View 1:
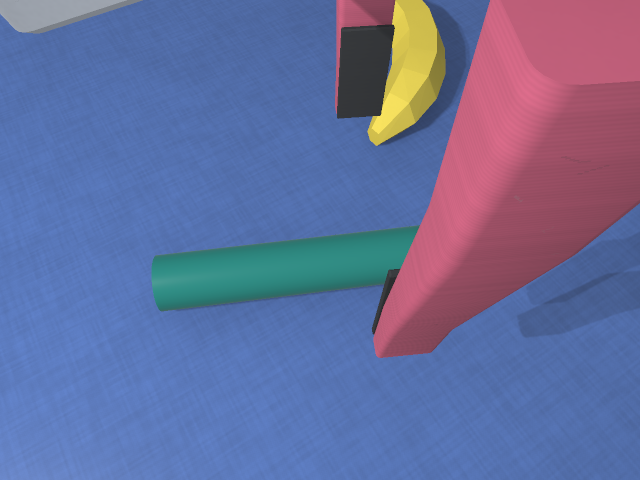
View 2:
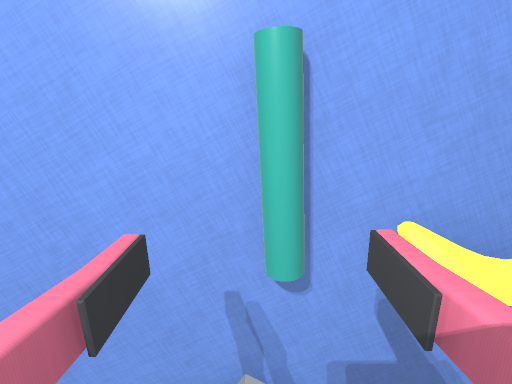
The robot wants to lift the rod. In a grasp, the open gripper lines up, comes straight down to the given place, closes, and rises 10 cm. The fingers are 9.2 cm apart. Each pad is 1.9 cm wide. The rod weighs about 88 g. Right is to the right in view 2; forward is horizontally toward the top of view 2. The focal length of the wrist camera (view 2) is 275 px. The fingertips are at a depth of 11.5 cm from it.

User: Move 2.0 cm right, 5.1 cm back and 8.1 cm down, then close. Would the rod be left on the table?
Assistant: No

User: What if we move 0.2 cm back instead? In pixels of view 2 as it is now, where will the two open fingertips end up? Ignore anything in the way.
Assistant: [148, 257] and [367, 253]

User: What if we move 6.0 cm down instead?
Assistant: [184, 208] and [330, 205]
